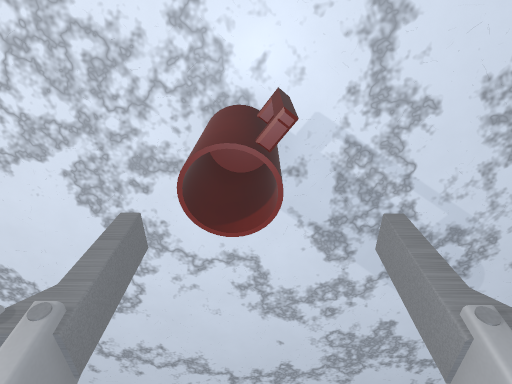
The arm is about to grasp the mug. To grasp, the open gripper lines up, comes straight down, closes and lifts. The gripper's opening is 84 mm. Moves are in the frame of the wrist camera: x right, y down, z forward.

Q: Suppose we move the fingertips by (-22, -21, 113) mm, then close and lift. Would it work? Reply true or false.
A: true
